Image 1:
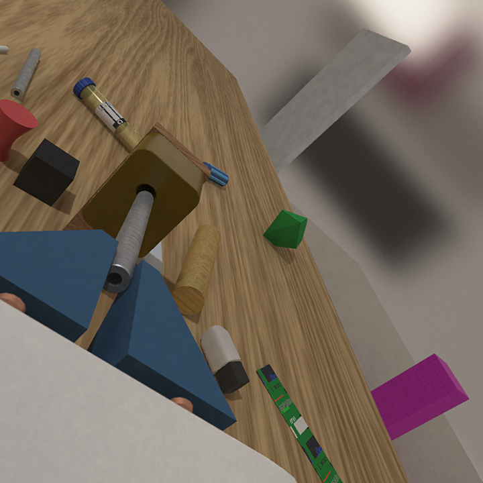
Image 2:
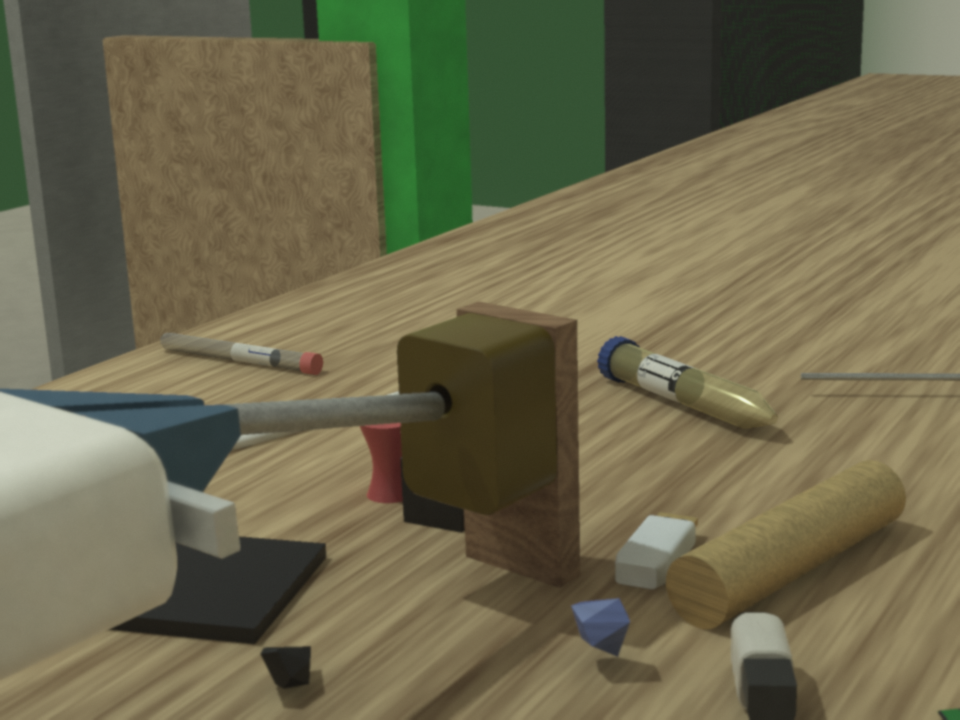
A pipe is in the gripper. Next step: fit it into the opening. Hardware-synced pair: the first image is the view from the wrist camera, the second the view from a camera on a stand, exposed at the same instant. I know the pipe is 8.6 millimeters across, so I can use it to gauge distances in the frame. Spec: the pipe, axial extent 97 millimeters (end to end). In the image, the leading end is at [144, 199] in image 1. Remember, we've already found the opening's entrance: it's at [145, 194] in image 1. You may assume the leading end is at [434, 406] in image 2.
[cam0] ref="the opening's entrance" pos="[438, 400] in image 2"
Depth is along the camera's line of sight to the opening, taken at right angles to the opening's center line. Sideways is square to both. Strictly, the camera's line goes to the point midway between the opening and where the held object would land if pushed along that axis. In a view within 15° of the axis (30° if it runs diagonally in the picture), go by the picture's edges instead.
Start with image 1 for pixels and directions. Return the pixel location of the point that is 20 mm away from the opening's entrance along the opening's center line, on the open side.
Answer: [136, 211]
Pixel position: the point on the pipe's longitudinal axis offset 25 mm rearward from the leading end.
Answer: [140, 211]
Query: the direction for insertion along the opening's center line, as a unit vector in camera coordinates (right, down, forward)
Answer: [-0.01, -0.49, 0.87]
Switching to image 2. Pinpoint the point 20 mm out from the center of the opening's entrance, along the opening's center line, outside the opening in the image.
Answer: [394, 418]
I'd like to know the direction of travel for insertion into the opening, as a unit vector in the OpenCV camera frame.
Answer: [0.64, -0.25, 0.73]
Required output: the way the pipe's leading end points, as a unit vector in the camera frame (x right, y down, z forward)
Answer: [0.65, -0.02, 0.76]
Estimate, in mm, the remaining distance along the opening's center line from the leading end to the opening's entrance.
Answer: 3.3 mm
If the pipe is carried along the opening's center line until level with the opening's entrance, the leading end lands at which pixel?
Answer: [441, 403]
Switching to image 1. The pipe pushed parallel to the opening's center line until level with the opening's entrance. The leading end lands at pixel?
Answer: [146, 196]
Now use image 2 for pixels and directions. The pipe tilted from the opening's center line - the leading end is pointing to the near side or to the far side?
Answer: far side
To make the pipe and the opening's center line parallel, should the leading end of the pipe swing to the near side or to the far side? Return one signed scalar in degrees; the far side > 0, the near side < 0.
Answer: -4.4
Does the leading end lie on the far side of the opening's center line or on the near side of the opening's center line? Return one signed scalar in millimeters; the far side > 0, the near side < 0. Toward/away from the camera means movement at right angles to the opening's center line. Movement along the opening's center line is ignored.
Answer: -0.7
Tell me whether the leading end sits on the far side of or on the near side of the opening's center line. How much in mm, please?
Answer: 0.7 mm to the near side
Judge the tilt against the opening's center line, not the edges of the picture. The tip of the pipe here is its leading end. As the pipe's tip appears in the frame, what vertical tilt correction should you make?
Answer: Tip tilted up
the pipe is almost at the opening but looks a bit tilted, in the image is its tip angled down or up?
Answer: its tip is angled down.
